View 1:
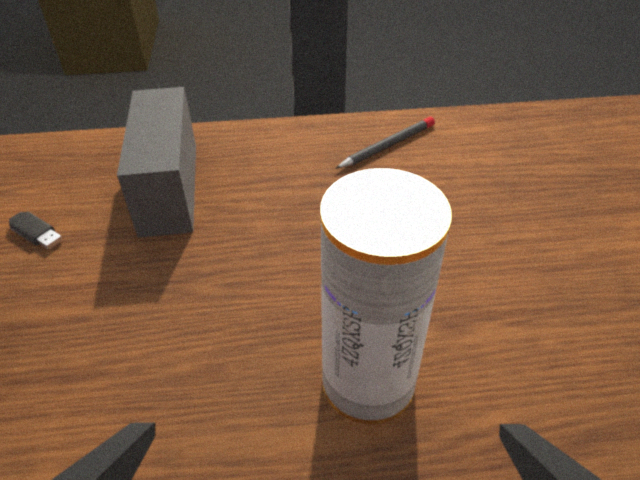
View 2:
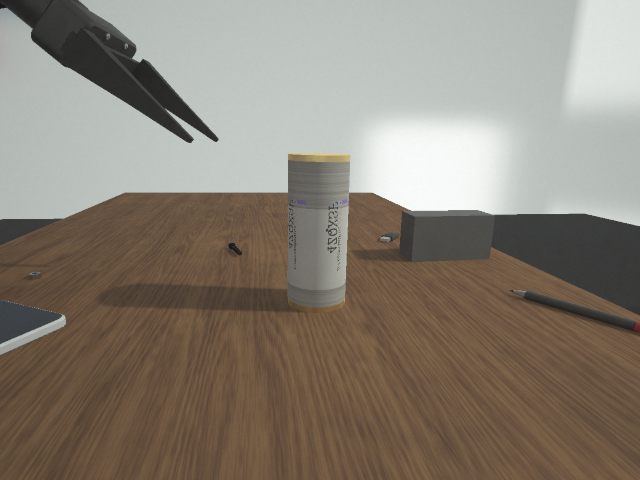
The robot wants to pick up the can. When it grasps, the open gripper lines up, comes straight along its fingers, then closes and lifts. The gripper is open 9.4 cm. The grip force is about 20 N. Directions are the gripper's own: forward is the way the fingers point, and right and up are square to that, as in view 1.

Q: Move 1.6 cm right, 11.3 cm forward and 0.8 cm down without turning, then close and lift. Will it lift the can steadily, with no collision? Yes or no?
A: No

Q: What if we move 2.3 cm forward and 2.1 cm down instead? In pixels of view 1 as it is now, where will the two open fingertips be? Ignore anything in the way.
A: (179, 460) and (474, 462)

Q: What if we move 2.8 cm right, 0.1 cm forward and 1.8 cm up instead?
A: (257, 364) and (604, 365)

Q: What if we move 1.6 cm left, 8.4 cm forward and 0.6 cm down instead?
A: (178, 357) and (400, 358)

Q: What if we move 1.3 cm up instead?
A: (154, 382) and (500, 383)

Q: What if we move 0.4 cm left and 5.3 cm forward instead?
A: (187, 367) and (443, 368)

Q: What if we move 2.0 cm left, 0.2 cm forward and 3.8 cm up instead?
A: (80, 291) and (424, 291)
